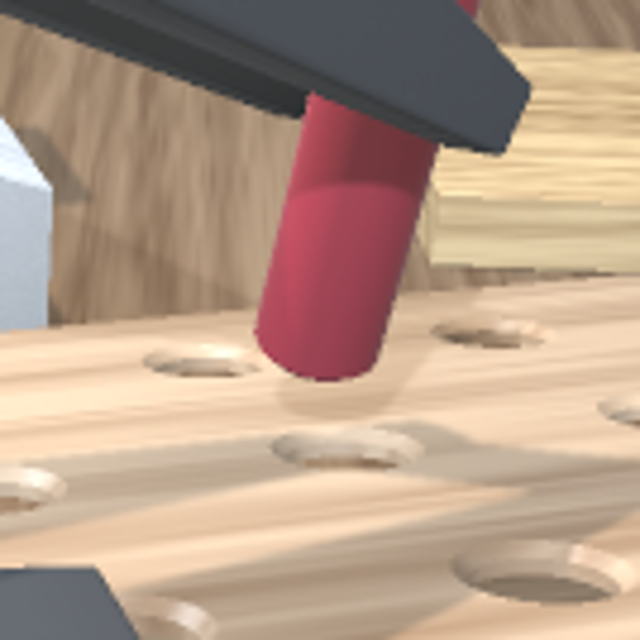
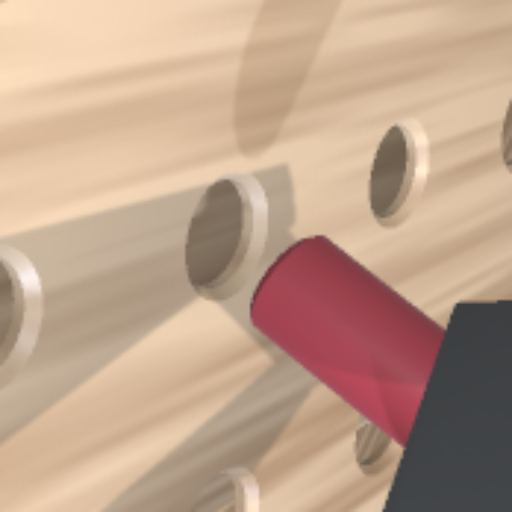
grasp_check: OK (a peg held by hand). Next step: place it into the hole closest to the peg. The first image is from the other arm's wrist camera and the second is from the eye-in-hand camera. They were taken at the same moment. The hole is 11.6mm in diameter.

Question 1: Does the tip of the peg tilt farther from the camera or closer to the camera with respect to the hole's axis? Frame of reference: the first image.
farther
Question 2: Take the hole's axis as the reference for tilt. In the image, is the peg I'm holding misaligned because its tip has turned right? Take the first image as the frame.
No
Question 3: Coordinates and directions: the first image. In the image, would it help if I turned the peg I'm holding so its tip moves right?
Yes
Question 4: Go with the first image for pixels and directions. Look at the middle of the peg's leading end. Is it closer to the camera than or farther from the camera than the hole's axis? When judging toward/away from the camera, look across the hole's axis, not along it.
closer
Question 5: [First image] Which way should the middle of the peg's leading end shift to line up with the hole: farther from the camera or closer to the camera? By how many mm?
2.5 mm farther
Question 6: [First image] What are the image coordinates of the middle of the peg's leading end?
(314, 348)
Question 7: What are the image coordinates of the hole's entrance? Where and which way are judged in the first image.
(347, 448)
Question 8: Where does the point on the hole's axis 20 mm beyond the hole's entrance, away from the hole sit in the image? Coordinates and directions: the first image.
(352, 230)
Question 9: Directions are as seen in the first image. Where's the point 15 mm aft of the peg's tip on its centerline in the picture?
(351, 207)
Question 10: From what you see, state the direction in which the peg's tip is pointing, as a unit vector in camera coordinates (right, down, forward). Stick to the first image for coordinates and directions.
[-0.13, 0.77, 0.62]
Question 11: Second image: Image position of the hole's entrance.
(228, 236)
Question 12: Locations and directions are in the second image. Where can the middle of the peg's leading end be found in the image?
(283, 276)
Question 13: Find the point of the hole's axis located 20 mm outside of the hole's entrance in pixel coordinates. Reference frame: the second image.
(393, 281)
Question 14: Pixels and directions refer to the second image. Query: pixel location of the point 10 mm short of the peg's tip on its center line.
(361, 338)
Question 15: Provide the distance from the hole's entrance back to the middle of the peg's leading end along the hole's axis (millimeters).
9.9
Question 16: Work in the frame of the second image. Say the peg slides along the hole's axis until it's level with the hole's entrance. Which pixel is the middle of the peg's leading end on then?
(204, 253)
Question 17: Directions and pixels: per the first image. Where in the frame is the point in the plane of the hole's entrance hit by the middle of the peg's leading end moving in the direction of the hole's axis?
(312, 455)
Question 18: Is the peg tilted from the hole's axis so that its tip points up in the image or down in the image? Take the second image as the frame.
up
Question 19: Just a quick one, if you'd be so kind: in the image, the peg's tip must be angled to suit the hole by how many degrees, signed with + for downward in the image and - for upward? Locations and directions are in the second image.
+22°
